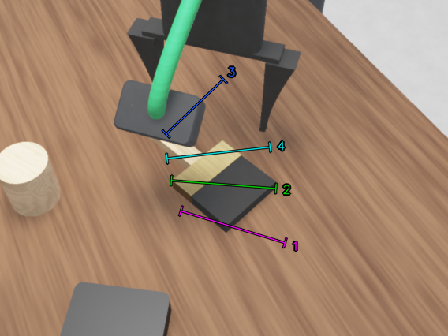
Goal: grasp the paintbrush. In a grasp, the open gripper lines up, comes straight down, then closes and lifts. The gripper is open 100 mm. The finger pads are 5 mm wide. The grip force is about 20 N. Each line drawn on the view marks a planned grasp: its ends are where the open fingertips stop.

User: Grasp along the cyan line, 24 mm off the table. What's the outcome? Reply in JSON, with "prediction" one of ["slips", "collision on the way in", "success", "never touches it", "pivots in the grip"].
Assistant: {"prediction": "never touches it"}
